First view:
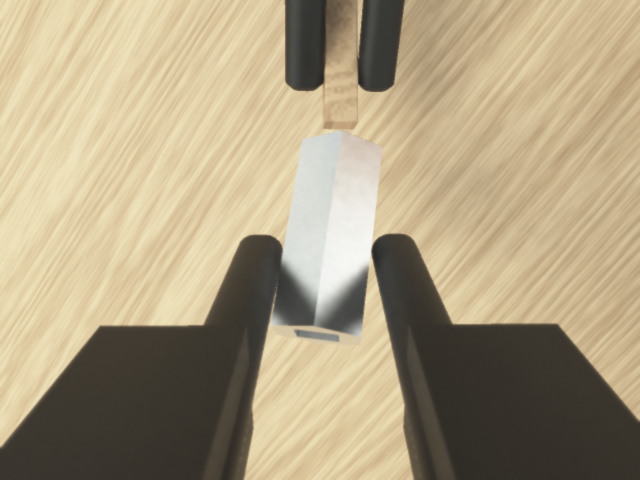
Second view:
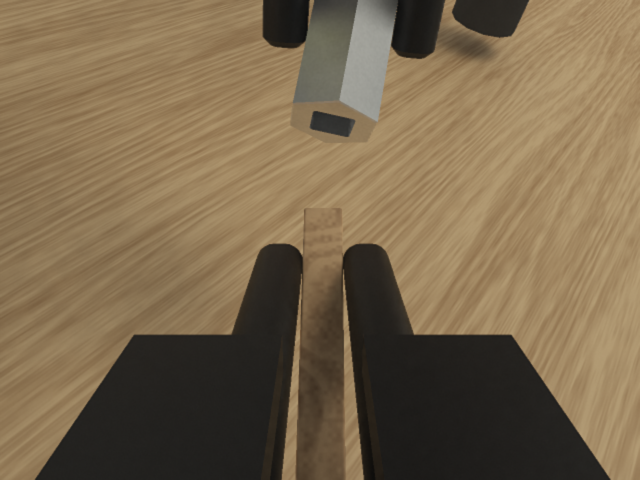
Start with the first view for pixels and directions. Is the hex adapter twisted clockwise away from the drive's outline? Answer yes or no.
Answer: No

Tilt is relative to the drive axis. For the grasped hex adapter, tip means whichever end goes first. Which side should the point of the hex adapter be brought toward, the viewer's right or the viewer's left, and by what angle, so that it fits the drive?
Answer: The viewer's left, 7.5°

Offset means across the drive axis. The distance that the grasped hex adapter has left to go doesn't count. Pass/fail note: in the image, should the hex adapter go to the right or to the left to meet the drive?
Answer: To the left

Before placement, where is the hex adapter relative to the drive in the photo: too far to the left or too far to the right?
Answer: It's too far to the right.

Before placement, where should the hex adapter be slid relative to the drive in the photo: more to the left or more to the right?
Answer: It should be slid more to the left.

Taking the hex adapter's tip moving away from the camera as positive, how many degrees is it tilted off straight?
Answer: 18.8°

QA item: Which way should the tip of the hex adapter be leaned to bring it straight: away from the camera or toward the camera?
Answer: The tip should be leaned 18.8° toward the camera.

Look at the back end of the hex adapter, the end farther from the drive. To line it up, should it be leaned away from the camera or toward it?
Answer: Away

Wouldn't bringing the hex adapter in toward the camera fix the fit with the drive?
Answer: No

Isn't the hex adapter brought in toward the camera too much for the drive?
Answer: Yes
